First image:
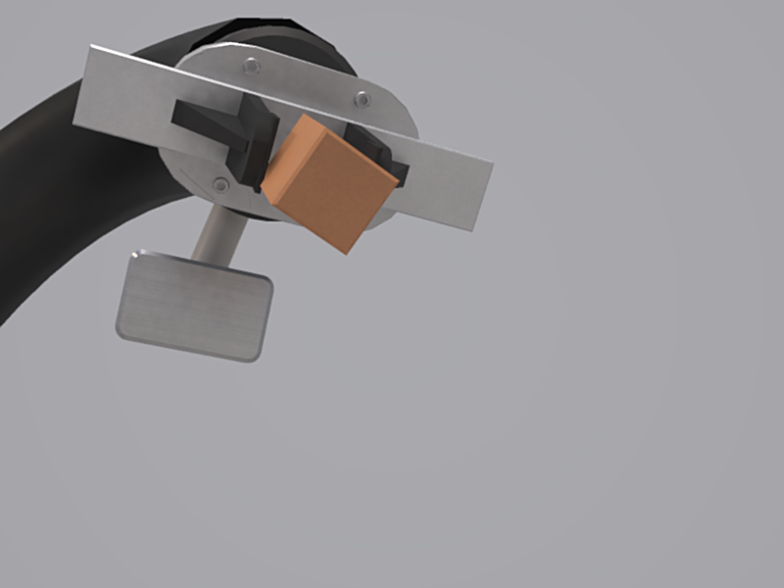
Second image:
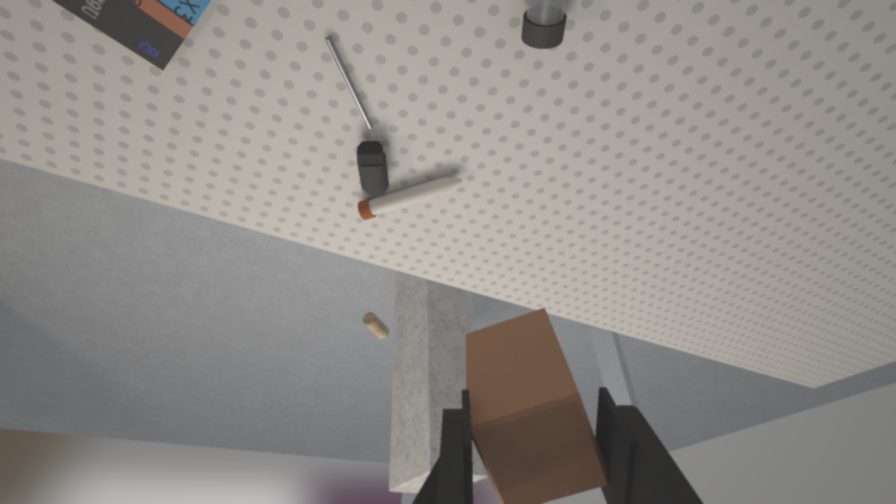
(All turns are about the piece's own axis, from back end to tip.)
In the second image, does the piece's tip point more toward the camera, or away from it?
away
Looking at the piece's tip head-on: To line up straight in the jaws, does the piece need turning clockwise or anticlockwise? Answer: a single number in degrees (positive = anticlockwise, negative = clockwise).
20
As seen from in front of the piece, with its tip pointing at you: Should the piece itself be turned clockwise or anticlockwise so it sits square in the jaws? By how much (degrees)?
anticlockwise, 20°
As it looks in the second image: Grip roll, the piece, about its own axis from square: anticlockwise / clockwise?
anticlockwise
